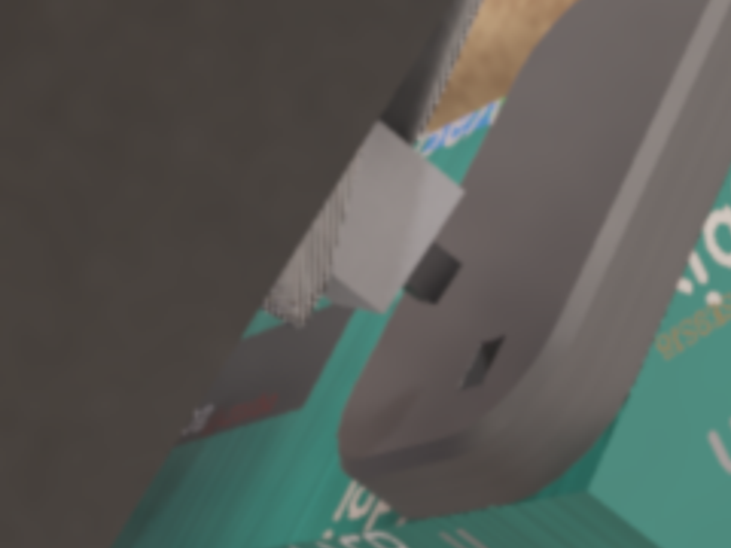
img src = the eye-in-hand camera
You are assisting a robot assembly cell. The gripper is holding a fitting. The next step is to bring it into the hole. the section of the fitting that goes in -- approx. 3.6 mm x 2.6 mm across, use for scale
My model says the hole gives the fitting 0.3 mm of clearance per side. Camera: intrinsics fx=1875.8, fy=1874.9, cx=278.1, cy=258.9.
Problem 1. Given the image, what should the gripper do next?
Tilt the fitting's back end 4° away from the viewer, pivoting on its leading end. Turn it 17° anticlockwise, as seen from its back end. Move the fitting 2.8 mm toward the bottom of the picture and 1.7 mm toward the viewer. Then push it straight in.

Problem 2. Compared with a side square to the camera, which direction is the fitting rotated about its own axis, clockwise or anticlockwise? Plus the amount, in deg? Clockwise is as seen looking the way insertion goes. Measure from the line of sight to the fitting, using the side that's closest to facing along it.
Can't tell exactly from this view: probably between 6° clockwise and 23° anticlockwise. I'd look again from closer, or from another side.

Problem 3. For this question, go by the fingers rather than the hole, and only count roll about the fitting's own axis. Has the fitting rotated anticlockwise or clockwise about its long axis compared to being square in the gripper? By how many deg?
Can't tell exactly from this view: somewhere between 21° clockwise and 8° anticlockwise. A closer look or another angle would help.

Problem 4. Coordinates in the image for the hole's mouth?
(480, 363)

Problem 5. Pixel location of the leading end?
(441, 283)

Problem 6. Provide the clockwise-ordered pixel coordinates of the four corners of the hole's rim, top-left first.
(479, 344), (504, 336), (481, 383), (457, 390)

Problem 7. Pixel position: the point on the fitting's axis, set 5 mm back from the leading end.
(391, 244)

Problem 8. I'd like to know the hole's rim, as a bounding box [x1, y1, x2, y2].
[457, 336, 504, 390]

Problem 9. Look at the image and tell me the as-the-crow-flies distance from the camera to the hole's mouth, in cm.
13.7 cm

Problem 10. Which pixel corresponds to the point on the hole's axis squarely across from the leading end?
(424, 319)

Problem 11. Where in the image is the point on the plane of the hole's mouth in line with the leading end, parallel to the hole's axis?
(497, 328)

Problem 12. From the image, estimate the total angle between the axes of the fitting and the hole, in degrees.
4
